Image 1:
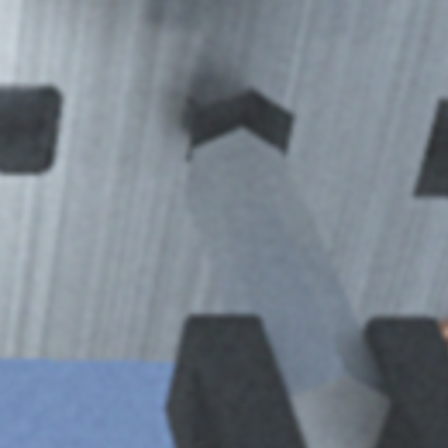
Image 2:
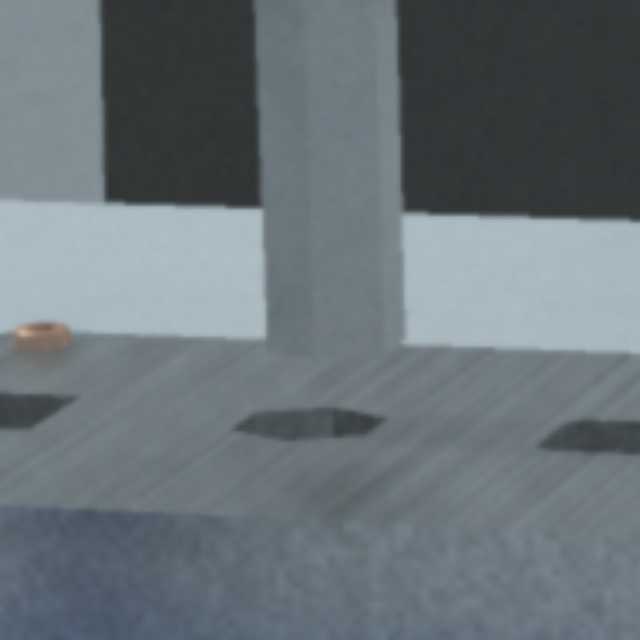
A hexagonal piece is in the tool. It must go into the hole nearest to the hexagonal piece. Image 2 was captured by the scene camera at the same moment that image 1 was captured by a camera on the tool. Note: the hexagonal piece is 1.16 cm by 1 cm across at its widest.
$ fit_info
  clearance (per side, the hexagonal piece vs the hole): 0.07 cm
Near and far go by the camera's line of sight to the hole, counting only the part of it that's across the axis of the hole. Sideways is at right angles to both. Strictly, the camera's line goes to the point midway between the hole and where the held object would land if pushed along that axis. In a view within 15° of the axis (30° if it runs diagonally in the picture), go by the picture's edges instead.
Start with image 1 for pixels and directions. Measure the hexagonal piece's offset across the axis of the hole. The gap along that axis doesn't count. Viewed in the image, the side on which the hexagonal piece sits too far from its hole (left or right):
Left
